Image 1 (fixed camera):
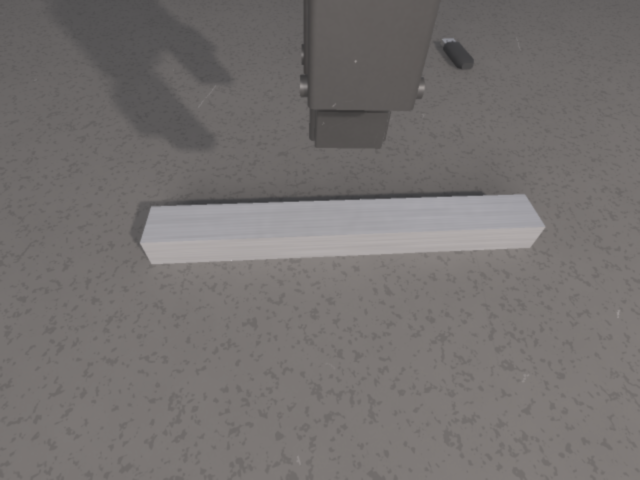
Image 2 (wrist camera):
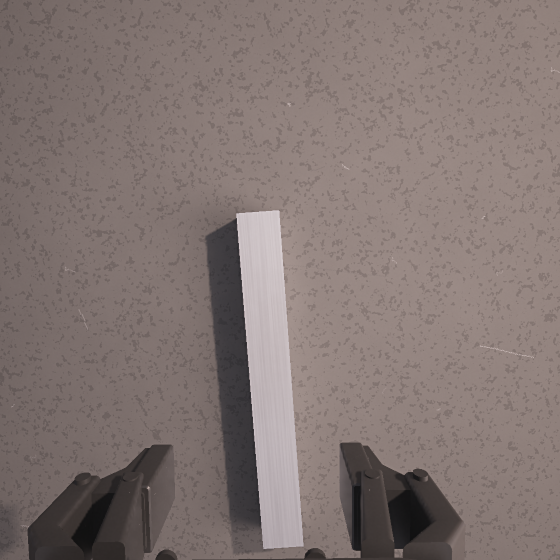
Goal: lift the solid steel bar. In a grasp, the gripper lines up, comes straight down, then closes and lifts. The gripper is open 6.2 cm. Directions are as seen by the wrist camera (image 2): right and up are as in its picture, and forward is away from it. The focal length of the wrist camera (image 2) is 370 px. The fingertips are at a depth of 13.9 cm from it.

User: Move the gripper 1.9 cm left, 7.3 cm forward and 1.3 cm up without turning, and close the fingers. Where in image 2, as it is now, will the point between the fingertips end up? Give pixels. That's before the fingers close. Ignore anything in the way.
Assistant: [232, 382]

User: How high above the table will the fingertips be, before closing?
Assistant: 1.1 cm

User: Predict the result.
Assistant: A finger hits the solid steel bar on the way in.

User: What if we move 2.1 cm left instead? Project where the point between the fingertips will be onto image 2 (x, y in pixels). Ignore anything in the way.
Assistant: [201, 471]

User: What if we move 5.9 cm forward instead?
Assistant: [263, 414]

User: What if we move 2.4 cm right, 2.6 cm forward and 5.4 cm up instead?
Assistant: [313, 319]
